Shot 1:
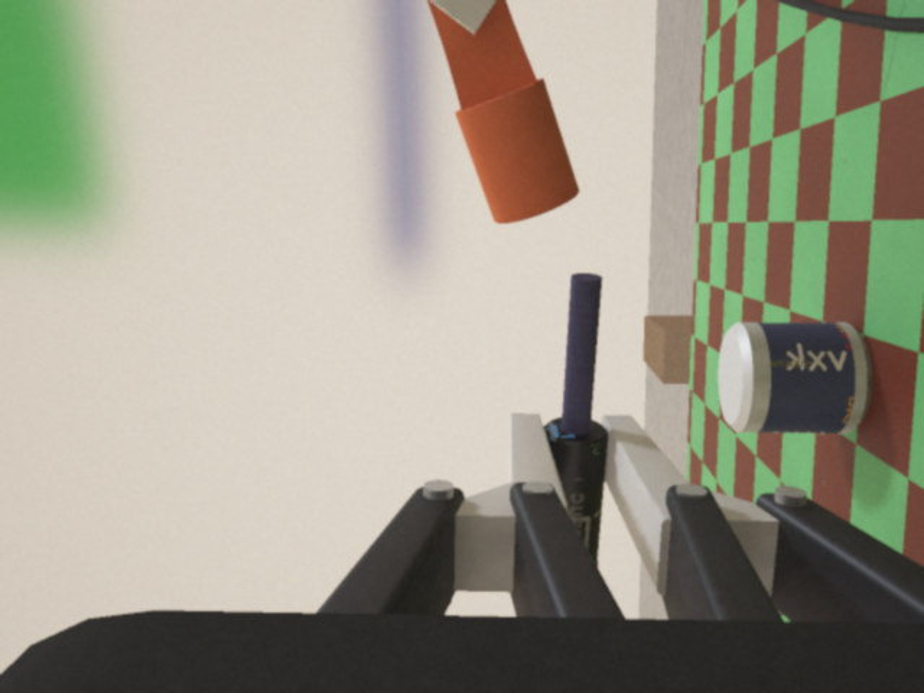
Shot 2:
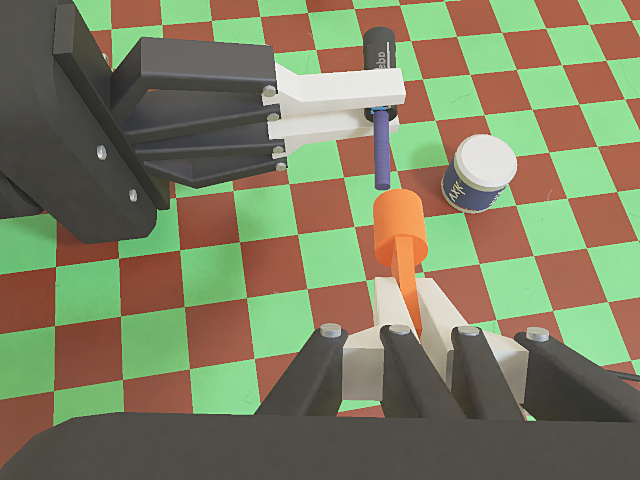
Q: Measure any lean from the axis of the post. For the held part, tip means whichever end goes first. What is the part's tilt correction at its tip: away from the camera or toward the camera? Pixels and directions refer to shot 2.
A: The tip needs 21° toward the camera.
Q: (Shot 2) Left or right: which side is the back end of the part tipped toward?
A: Right
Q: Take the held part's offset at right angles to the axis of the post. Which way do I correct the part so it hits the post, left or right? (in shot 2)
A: left
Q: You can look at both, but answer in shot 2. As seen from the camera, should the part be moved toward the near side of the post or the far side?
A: far
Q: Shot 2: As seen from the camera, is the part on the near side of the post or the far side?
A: near
